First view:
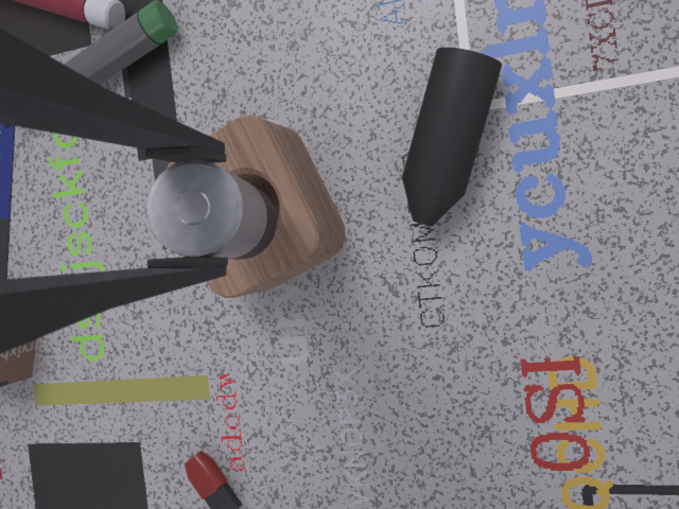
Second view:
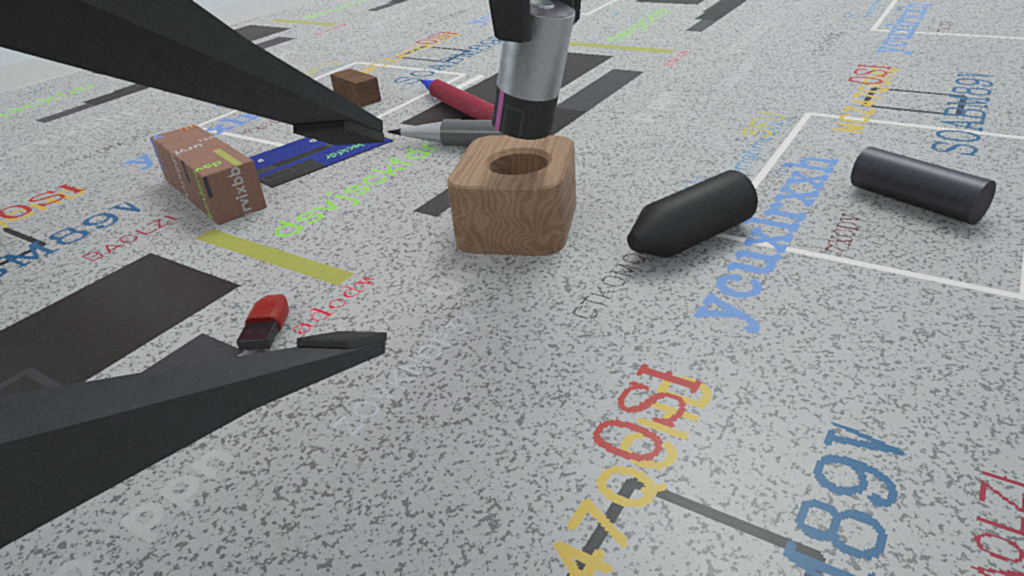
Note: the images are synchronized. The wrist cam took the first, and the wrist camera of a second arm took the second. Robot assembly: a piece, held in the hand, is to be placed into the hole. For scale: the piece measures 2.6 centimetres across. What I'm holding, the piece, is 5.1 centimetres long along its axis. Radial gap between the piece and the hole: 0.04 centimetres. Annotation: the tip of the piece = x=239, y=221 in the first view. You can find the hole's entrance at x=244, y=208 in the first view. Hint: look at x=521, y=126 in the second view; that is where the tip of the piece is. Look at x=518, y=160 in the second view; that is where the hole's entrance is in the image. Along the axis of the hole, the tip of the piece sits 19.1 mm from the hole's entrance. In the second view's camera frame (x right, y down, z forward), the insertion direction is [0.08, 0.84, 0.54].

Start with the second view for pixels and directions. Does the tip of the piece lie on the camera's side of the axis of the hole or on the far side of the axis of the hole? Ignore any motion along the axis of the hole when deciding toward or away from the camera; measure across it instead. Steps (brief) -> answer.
The second view: tip at x=521, y=126, hole at x=518, y=160
The first view: tip at x=239, y=221, hole at x=244, y=208
Let g be the gap along the axis, d the offset away from the second view's camera, and s the offset to the right in the second view
s ≈ 2.7 mm
In the second view it looks 14.3 mm out along the axis: 0.92 g + 0.39 d = 14.3
In the first view it looks 4.5 mm across the axis (down is positive): -0.73 d - 0.68 s = 4.5
Solving: g = 19.2 mm, d = -8.7 mm
So: camera's side
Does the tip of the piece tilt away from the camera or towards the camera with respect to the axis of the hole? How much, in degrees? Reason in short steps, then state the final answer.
If it were straight, the piece would be seen about 70° from end-on
It's seen about 65° from end-on
Its rear end leans 70 - 65 = 5° towards the camera, so its tip points away from the camera
So: away, 5 degrees
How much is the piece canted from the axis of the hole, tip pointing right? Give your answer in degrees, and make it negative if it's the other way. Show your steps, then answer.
Tip at x=521, y=126
50 mm back along its center line: x=542, y=5
If it were straight, that would be at x=512, y=1
The difference has a component of 28.9 px right
At about 2.61 px/mm, that's 28.9 / 2.61 = 11.1 mm
Its rear end leans asin(11.1 / 50) = 13° that way, so its tip points left
So: -13
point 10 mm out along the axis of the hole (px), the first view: x=232, y=208
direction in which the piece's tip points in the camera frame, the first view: [0.08, 0.02, 1.00]
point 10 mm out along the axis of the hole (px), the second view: x=516, y=139
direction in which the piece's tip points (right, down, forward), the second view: [-0.15, 0.78, 0.61]
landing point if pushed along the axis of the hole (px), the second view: x=524, y=167
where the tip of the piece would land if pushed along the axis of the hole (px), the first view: x=263, y=221
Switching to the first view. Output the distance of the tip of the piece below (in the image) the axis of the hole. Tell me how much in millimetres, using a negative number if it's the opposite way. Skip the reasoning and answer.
4.6
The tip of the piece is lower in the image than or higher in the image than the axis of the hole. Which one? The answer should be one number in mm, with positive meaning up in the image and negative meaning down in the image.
-4.6
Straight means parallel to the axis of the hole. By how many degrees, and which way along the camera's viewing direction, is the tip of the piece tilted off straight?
13° away from the camera
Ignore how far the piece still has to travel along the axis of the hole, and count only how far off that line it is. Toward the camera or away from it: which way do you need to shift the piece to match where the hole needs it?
Away
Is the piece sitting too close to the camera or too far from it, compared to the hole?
Too close
